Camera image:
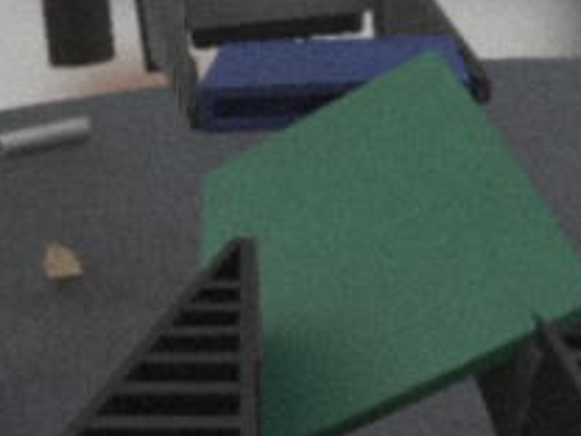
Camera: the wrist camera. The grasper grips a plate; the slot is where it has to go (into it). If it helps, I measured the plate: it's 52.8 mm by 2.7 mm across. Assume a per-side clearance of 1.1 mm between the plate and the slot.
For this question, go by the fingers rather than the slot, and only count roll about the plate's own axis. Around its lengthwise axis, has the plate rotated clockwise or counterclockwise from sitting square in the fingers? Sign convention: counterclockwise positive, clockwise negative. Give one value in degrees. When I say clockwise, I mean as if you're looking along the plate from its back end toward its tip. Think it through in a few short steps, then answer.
Across its tip, its midline runs from (205, 181) to (437, 53)
Square in the fingers, that would run from (183, 120) to (450, 118)
So it's rolled about 32° counterclockwise
Final answer: 32

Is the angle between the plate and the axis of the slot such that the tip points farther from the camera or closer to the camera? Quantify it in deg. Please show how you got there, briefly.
Tip at (319, 117)
50 mm back along its center line: (359, 254)
If it were straight, that would be at (305, 238)
The difference has a component of 13.2 px farther from the camera
At about 6.02 px/mm, that's 13.2 / 6.02 = 2.2 mm
Its back end leans asin(2.2 / 50) = 3° that way, so its tip points closer to the camera
Final answer: 3 degrees closer

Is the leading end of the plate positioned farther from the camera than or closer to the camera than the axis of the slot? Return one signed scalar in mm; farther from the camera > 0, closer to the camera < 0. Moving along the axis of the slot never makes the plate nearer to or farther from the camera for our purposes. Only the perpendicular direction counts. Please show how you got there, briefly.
Tip at (319, 117), slot at (334, 106)
Gap along the axis ≈ 24.8 mm
Pushed straight in, it lands at (323, 78)
Its miss has a component of 26.1 px closer to the camera
Scale that way ≈ 4.17 px/mm
Offset = 26.1 / 4.17 = 6.3 mm
Final answer: -6.3

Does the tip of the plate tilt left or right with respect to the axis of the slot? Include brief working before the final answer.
Tip at (319, 117)
50 mm back along its center line: (359, 254)
If it were straight, that would be at (305, 238)
The difference has a component of 55.7 px right
At about 6.91 px/mm, that's 55.7 / 6.91 = 8.1 mm
Its back end leans asin(8.1 / 50) = 9° that way, so its tip points left
Final answer: Left

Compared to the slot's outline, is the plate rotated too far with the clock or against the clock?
against

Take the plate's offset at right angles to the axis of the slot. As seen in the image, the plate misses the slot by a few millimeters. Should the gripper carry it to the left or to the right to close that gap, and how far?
To the right, 2.9 mm

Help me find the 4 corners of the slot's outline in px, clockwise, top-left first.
(211, 101), (456, 94), (456, 114), (214, 121)

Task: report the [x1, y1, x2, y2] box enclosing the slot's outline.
[211, 94, 456, 121]

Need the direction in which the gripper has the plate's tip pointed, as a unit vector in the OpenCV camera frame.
[-0.04, -0.66, 0.75]

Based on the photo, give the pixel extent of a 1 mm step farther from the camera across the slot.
4.1
